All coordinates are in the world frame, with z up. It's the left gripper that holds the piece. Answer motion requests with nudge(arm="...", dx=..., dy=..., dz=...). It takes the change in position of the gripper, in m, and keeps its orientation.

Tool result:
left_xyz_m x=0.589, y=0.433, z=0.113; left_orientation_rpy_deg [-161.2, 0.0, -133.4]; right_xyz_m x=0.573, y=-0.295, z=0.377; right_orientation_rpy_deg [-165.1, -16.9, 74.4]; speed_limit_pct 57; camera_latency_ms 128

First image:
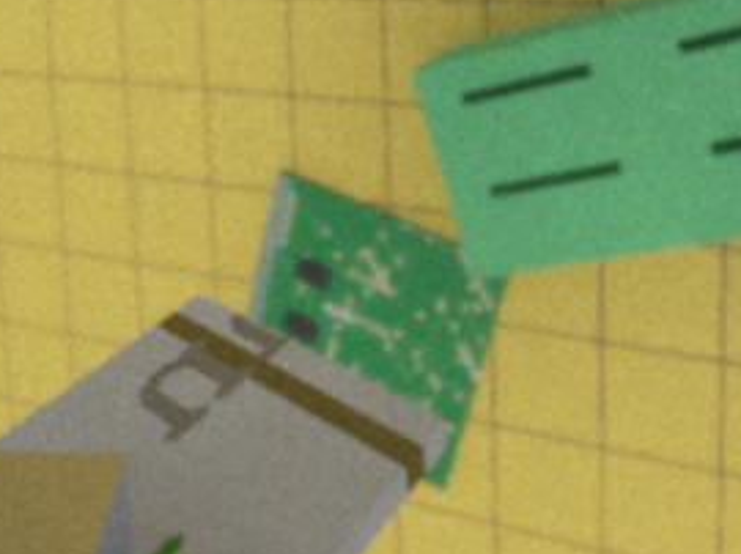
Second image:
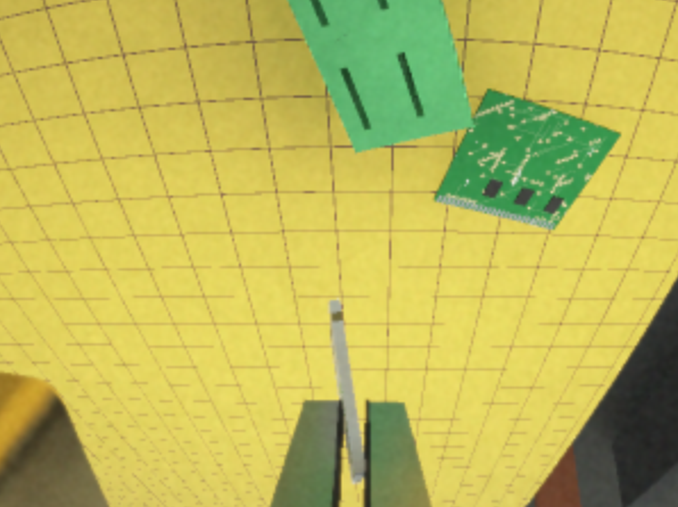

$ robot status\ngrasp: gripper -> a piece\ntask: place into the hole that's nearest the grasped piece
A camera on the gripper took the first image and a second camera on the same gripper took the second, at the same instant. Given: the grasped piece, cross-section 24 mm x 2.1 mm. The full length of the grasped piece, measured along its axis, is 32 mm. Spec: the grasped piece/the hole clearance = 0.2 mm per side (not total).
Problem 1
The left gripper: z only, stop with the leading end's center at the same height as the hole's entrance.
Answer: nudge(arm="left", dx=0.000, dy=0.000, dz=-0.086)
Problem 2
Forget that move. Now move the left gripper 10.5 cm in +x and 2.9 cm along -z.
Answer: nudge(arm="left", dx=0.105, dy=0.000, dz=-0.029)
